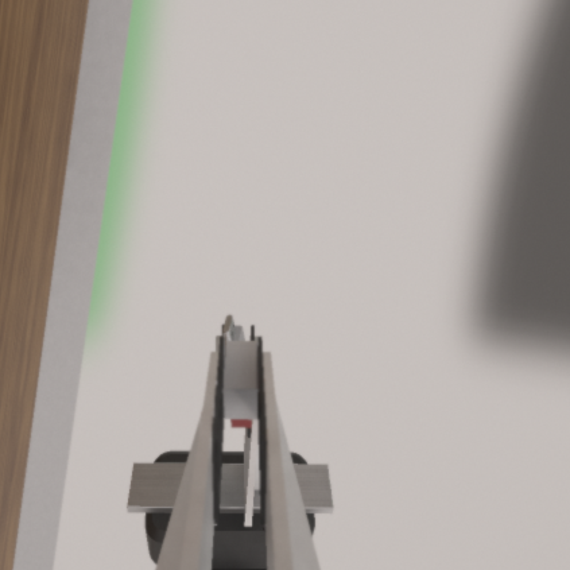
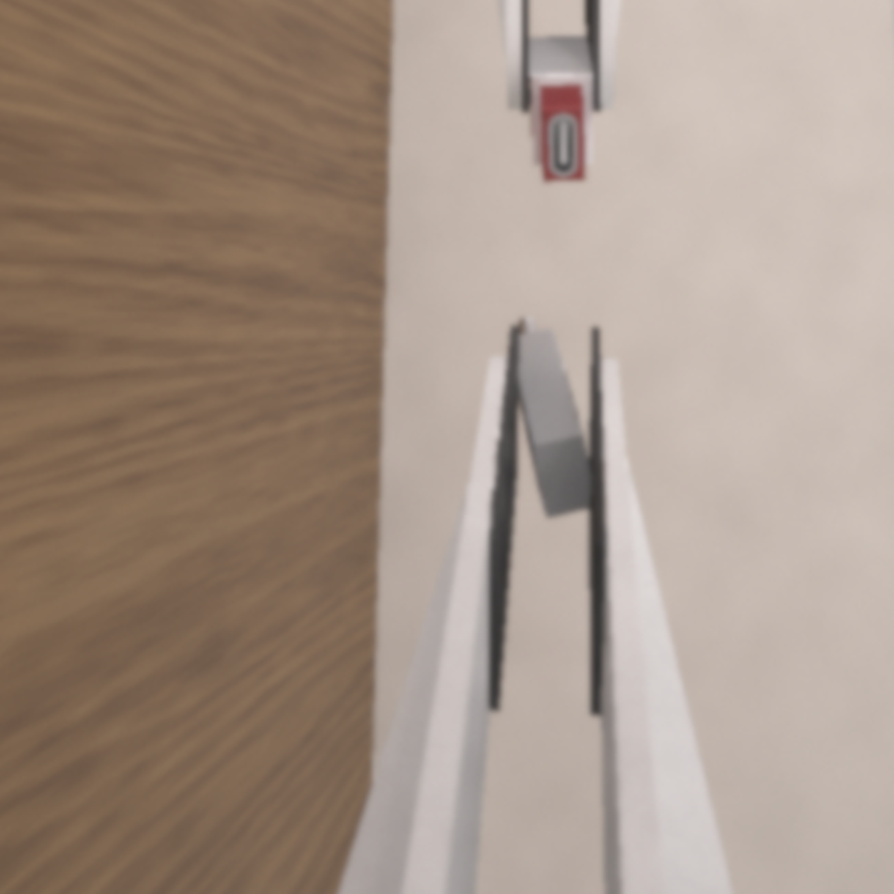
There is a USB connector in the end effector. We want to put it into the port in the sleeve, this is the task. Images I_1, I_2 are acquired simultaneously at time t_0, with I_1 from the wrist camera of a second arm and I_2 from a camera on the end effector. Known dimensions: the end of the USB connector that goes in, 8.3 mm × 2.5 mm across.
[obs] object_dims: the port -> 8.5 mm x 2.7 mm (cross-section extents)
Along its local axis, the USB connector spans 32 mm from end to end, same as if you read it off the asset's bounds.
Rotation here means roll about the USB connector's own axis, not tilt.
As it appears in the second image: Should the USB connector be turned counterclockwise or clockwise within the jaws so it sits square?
clockwise

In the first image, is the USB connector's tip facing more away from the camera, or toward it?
toward

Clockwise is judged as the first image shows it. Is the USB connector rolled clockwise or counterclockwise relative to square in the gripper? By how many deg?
clockwise, 9 deg
